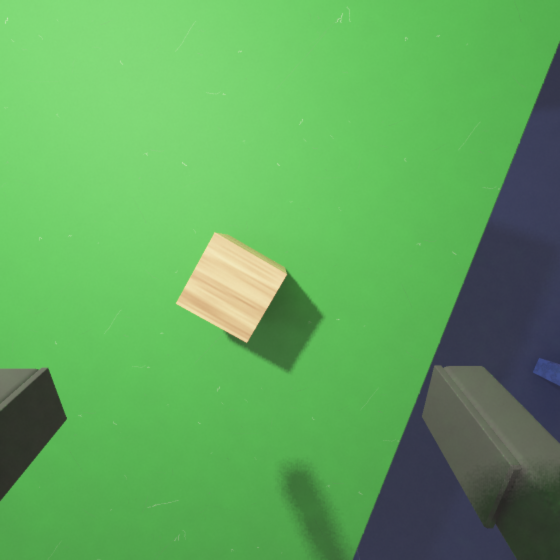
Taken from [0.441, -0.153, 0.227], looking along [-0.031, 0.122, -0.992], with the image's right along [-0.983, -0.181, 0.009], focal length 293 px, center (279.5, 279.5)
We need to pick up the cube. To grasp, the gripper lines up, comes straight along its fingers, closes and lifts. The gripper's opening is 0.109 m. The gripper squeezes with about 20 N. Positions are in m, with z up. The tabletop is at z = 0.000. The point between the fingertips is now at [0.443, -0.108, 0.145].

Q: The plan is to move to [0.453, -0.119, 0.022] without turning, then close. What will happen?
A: It's held firmly, and lifts cleanly.

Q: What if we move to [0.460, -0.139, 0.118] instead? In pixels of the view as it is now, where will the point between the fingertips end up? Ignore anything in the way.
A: [222, 270]

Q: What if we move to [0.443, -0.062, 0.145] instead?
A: [220, 525]

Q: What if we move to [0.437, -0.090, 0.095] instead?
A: [262, 375]

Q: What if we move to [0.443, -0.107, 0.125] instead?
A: [250, 366]
